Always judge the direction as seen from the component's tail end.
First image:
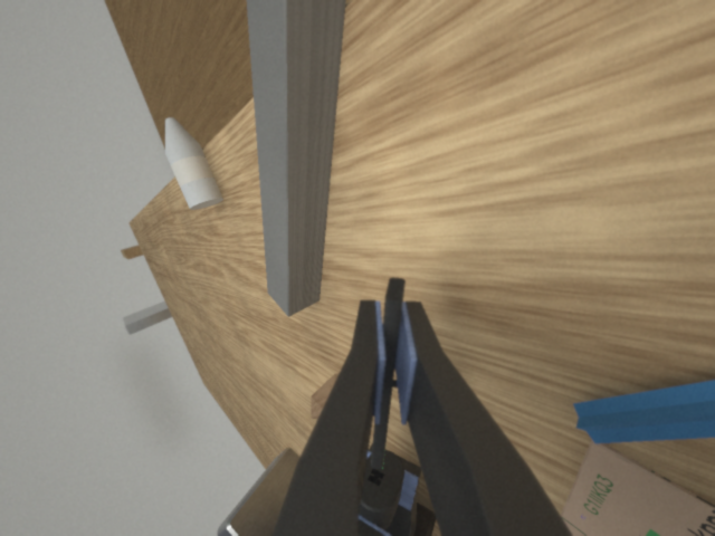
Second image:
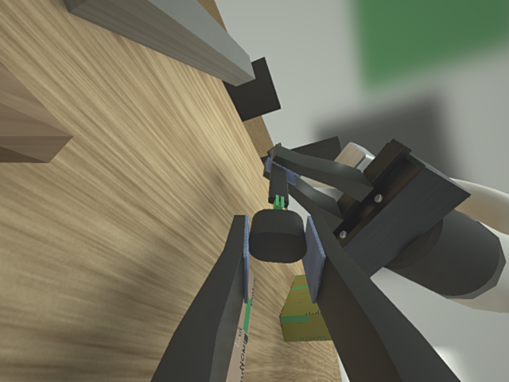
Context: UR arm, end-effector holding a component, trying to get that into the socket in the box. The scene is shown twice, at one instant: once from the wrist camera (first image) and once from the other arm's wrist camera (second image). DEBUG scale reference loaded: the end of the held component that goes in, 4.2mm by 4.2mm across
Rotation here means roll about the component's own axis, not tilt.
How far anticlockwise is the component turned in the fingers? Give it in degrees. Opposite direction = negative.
-11.0
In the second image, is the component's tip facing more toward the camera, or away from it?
toward
